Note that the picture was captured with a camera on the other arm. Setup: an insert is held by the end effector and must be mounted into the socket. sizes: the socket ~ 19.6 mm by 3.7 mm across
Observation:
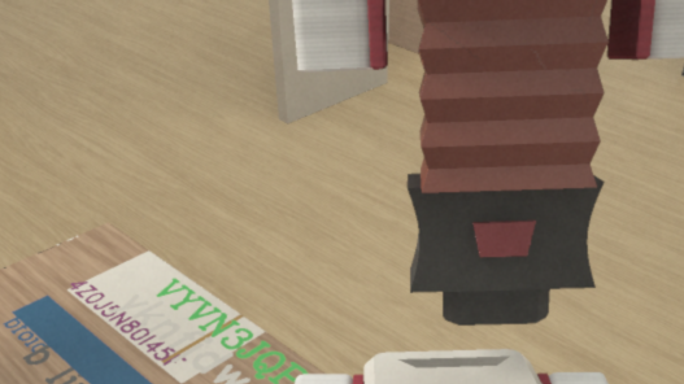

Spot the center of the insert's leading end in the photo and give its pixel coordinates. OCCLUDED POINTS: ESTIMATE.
[496, 321]
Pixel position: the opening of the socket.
[455, 362]
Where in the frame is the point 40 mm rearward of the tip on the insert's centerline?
[502, 58]
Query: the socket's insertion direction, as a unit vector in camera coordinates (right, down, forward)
[0.01, 0.91, 0.41]
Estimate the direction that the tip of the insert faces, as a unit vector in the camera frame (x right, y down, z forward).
[0.03, 0.92, 0.39]
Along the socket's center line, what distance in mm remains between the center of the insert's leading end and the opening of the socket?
7.0 mm
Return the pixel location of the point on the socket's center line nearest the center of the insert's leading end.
[456, 323]
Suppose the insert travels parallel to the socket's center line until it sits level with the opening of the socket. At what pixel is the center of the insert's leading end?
[494, 360]
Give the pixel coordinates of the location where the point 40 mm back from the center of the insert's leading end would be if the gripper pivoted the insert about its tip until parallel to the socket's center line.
[511, 58]
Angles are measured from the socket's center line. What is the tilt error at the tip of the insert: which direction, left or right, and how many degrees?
Right, 2°
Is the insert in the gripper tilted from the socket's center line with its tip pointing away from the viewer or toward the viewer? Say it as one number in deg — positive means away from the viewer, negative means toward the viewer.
-1
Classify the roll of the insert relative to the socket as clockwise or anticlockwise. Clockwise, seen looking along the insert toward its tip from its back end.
clockwise
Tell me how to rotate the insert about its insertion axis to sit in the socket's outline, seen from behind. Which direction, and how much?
Counterclockwise, 4 degrees
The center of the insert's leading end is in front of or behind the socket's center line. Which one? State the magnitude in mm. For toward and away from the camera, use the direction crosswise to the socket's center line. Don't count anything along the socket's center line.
behind, 1.3 mm
